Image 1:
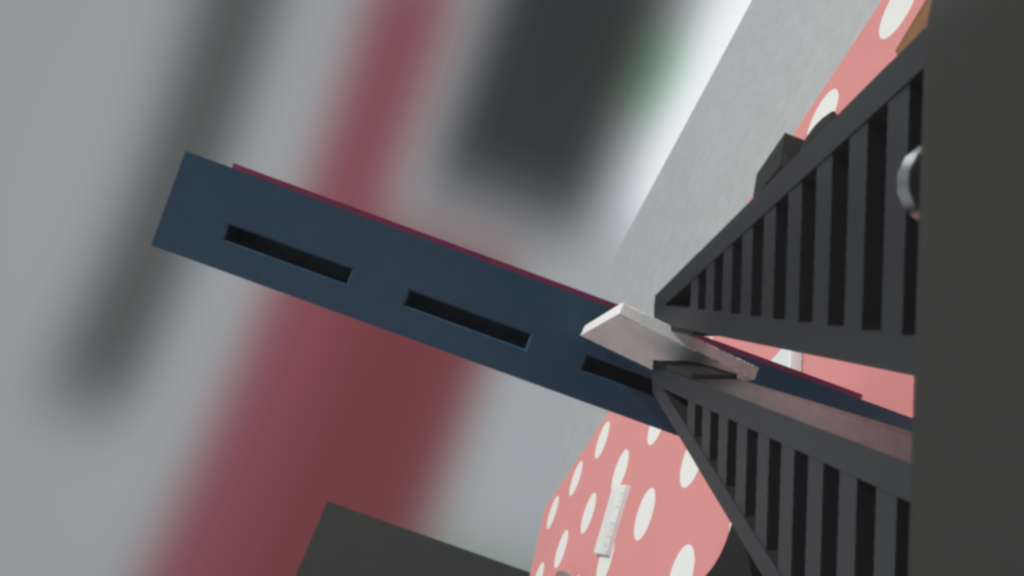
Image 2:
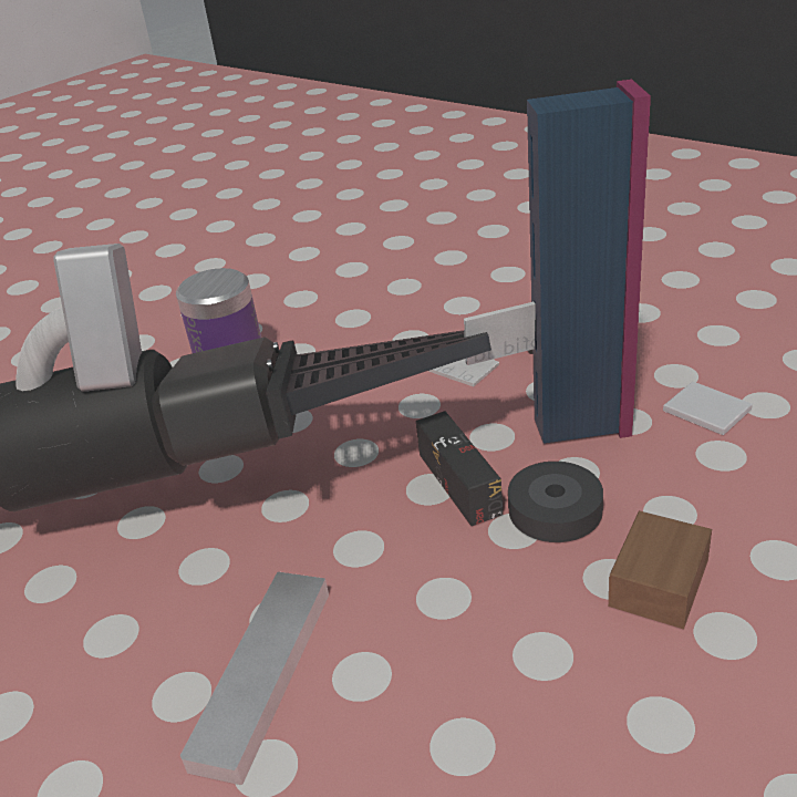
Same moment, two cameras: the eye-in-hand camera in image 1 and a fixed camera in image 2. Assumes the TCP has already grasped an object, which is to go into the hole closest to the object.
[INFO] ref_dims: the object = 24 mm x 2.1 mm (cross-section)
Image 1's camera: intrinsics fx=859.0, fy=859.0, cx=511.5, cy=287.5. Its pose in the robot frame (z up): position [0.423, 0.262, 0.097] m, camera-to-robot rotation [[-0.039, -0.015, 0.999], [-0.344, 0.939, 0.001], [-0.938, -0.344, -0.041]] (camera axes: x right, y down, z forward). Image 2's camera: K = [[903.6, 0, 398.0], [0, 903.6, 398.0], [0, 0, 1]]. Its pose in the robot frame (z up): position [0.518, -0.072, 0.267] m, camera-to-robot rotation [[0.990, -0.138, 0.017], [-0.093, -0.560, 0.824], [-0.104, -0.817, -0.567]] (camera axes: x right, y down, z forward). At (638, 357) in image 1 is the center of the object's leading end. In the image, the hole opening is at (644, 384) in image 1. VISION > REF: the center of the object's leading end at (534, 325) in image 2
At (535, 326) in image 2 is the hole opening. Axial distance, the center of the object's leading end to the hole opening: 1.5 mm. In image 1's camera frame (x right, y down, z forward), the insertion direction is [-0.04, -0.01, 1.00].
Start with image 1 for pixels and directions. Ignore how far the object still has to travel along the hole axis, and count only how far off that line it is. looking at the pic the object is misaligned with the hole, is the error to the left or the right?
to the left

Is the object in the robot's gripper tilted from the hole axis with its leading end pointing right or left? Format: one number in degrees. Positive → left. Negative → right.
3.8

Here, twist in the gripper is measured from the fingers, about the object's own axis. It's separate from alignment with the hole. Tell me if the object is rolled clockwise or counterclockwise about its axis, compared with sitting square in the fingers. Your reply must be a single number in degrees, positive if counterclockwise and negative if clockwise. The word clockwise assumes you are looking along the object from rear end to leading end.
-24.5

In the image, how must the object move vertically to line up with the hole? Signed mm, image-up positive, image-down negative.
-5.4 mm

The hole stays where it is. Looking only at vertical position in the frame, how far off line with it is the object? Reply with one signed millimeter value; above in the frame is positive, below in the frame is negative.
+5.4 mm

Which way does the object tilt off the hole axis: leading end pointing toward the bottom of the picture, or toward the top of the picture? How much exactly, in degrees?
10.0° down

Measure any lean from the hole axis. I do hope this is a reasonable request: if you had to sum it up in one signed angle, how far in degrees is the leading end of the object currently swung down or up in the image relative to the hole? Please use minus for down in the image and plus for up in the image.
-10.0°

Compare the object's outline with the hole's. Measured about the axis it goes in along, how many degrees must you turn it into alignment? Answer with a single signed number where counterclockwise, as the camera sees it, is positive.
+5.5 degrees
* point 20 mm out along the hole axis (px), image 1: (666, 399)
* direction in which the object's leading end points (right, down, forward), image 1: [-0.10, 0.16, 0.98]
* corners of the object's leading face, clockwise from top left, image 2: (533, 301), (535, 304), (534, 348), (532, 346)
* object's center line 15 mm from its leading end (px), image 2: (502, 333)
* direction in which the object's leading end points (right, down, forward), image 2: [0.96, -0.24, 0.17]
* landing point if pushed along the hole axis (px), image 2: (537, 325)
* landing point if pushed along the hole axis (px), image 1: (636, 356)
